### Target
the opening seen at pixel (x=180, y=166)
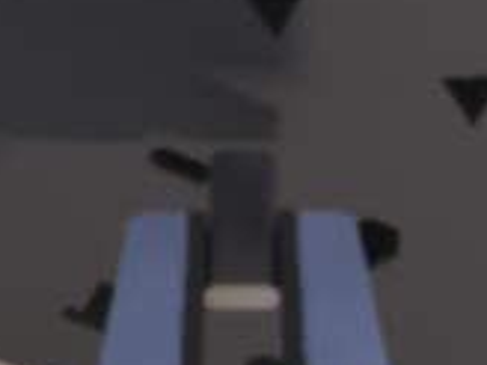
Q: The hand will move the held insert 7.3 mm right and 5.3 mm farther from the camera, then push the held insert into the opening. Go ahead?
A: No. That move goes the wrong way. Twist the held insert 27° clockwise, as seen from its rear end. Shift the held insert 7.3 mm left and 5.3 mm farther from the camera. Then push it straight in.
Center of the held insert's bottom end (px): (243,160)
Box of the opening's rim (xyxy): [149, 148, 211, 184]
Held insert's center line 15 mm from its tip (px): (242,240)
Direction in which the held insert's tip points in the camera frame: [0.01, -0.57, 0.82]
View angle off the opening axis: 34°
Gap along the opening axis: 5.8 mm
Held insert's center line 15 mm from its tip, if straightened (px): (242,240)
